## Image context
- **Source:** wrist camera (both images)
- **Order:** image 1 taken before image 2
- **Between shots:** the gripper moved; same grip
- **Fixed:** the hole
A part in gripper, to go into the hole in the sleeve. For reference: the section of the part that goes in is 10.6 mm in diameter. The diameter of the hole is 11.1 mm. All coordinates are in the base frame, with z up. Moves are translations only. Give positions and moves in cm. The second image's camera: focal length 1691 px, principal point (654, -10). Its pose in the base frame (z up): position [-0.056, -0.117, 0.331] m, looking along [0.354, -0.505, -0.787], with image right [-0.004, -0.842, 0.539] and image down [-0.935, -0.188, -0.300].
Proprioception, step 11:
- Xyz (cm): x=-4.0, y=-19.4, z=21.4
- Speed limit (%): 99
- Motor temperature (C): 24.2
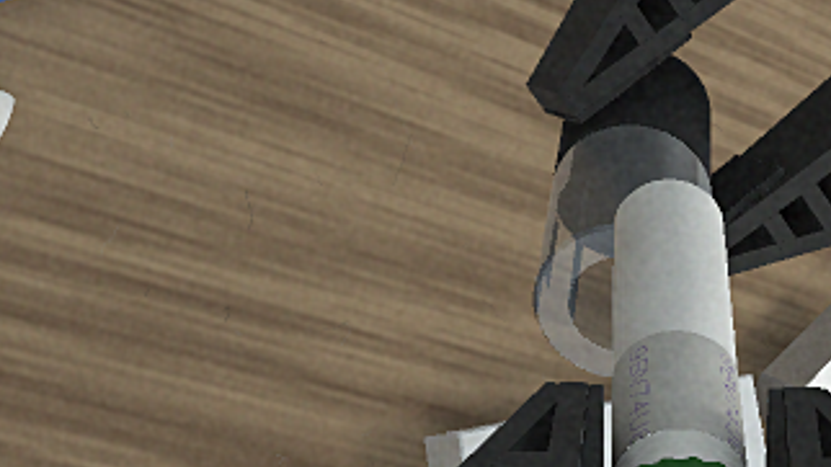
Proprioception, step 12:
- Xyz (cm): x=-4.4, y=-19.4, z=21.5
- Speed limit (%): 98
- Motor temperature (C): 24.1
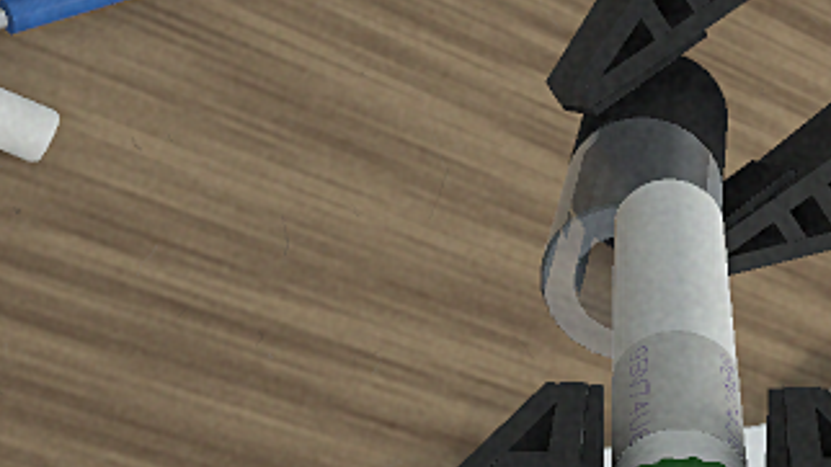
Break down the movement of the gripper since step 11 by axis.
x=-0.4, y=0.0, z=0.1

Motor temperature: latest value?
24.1 C
